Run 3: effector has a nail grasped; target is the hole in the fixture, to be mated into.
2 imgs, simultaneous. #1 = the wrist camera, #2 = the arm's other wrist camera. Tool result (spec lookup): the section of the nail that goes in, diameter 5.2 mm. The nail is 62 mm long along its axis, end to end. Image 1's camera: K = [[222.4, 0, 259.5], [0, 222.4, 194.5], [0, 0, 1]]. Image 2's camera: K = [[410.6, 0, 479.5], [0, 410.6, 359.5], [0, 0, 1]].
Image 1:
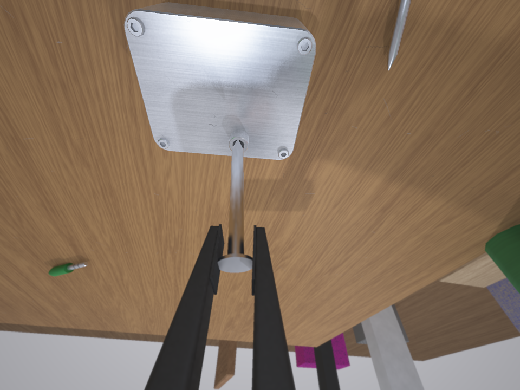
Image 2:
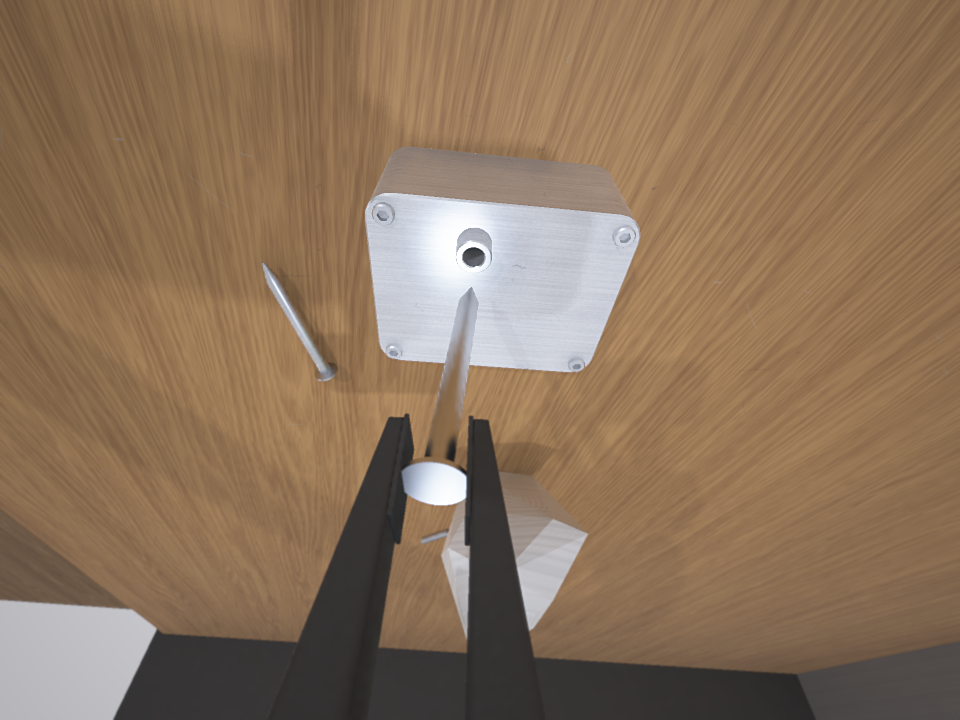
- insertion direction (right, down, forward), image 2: [0.01, -0.71, 0.71]
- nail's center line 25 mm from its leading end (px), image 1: (237, 177)
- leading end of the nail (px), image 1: (237, 140)
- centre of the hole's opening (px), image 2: (473, 257)
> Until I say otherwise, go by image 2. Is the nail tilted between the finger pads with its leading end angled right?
yes
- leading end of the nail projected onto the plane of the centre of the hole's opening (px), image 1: (238, 134)
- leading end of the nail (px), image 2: (471, 288)
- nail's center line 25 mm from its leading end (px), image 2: (461, 343)
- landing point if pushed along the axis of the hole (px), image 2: (471, 277)
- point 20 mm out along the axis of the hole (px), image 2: (471, 302)
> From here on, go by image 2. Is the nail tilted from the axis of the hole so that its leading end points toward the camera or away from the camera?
away
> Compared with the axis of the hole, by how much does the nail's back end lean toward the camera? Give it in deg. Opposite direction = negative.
5
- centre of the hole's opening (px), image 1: (238, 145)
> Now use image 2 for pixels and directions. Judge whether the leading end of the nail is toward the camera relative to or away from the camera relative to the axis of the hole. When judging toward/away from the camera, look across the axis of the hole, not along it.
away
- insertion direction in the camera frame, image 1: [0.01, -0.70, 0.72]
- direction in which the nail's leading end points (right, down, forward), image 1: [-0.05, -0.76, 0.65]
